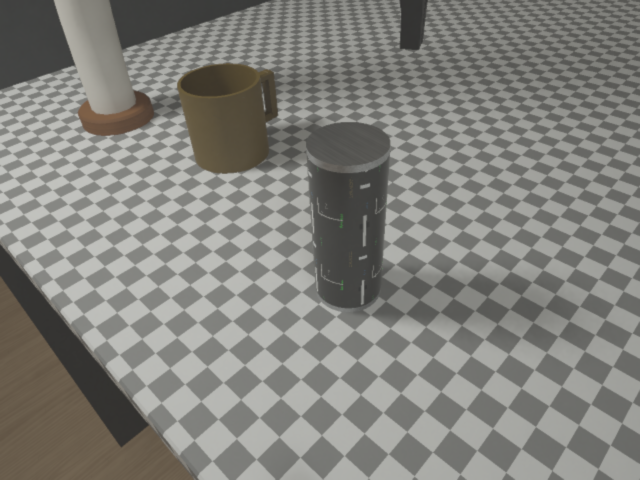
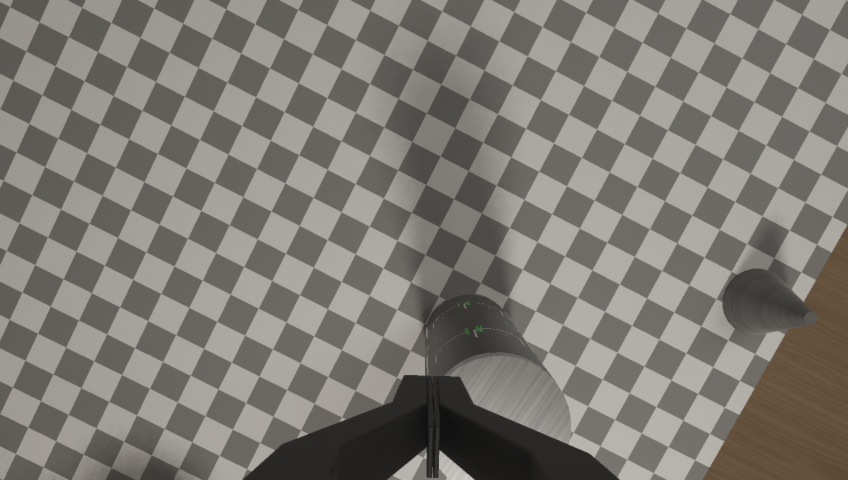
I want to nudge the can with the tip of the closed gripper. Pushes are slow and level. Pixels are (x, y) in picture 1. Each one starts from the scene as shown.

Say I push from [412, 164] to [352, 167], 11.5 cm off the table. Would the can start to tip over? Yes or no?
Yes

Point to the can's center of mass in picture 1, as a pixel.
[348, 224]

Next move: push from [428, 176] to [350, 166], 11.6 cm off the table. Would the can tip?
Yes
